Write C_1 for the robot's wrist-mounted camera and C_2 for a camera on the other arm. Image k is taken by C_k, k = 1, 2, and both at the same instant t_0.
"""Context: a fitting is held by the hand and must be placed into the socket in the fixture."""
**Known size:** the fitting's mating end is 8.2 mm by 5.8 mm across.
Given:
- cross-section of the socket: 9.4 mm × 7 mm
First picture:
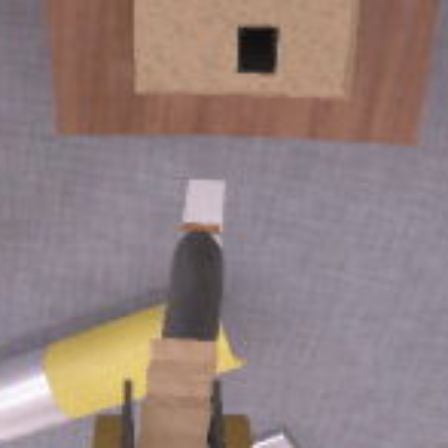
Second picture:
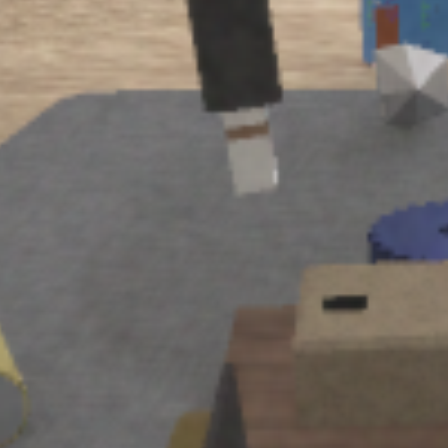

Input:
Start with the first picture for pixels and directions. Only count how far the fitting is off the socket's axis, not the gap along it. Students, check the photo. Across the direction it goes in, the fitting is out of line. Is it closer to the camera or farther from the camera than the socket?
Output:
Farther
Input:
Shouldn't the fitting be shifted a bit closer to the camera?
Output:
Yes
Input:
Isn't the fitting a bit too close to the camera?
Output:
No
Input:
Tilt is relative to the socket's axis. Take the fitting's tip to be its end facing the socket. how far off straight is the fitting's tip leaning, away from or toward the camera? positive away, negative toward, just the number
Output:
-5°
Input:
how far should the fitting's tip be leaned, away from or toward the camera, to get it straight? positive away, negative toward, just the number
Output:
+5°
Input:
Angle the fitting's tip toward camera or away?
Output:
away
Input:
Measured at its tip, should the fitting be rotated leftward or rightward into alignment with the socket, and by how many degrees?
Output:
Leftward, 3°
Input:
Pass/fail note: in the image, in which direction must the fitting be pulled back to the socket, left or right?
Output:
Right
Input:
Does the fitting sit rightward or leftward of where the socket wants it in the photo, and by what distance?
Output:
Leftward, 9.1 mm
